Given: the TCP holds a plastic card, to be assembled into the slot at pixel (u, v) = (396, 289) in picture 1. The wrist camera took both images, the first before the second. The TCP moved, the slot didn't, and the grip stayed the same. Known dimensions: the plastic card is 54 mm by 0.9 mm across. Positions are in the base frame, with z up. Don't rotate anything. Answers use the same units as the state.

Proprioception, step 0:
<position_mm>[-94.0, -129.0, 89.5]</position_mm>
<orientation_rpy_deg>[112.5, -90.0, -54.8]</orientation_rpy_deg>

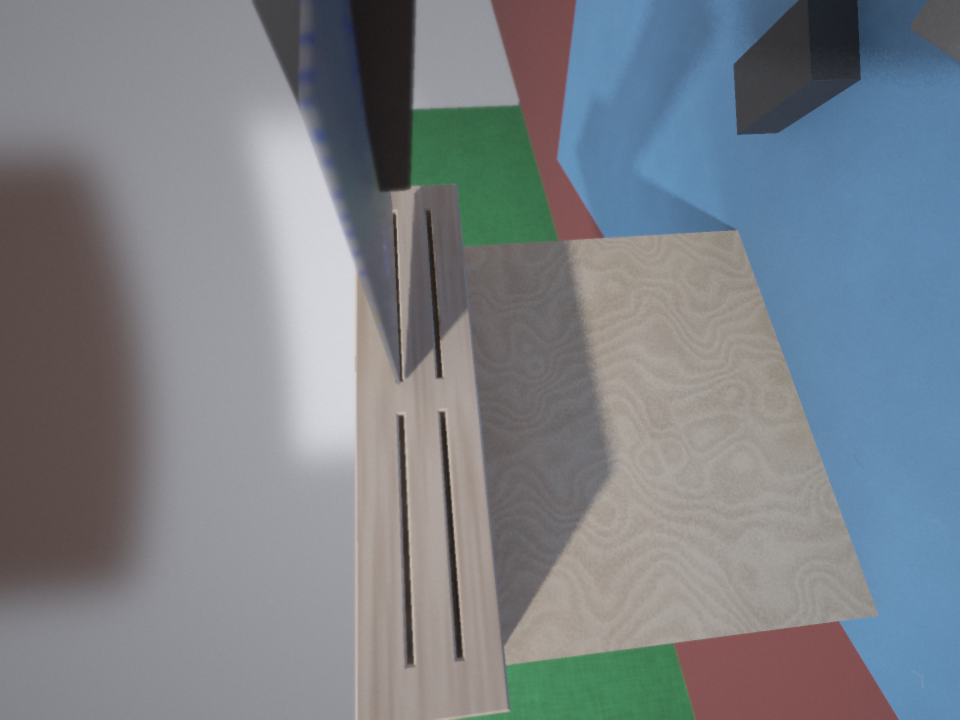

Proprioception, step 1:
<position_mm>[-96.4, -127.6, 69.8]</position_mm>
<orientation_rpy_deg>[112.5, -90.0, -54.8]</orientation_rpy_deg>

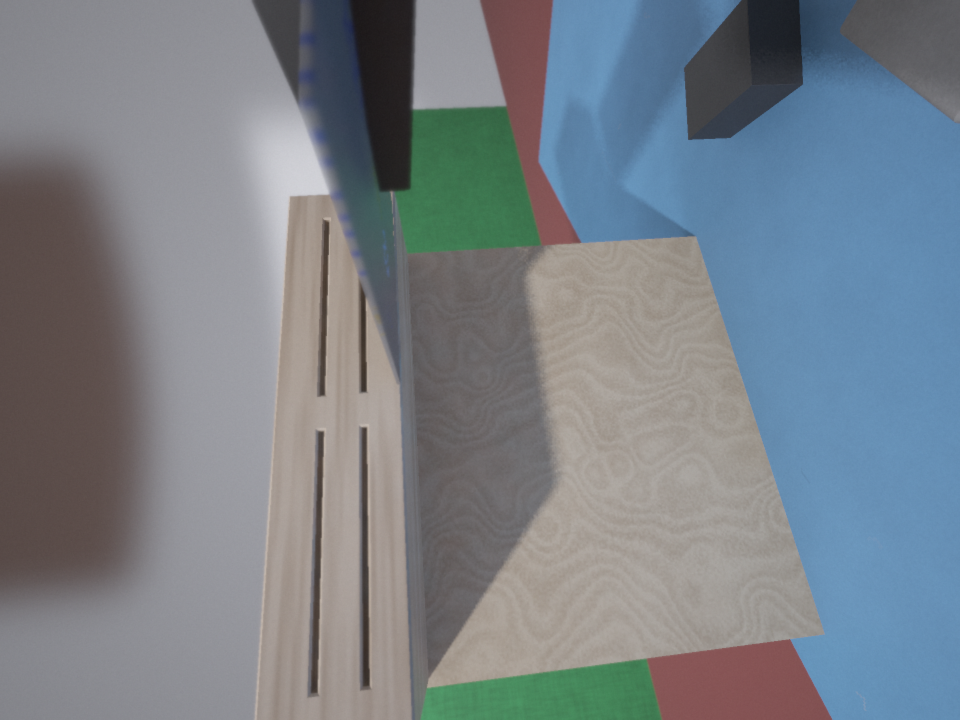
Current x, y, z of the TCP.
[-96.4, -127.6, 69.8]

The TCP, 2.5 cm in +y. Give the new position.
[-96.4, -102.6, 69.8]
